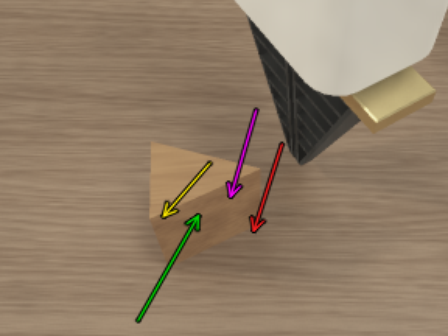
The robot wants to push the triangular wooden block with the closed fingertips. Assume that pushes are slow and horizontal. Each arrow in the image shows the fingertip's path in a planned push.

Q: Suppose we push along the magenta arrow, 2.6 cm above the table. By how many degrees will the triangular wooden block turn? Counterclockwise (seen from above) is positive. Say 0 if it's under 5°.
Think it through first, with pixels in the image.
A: The push goes from (256, 109) to (230, 196).
In the image, it goes mostly down.
The center of mass is at (194, 204). Projected to the push's height, it's at (192, 198).
The push's line passes right of the center of mass.
Pushing down, right of the center of mass, turns it clockwise.
Answer: -33
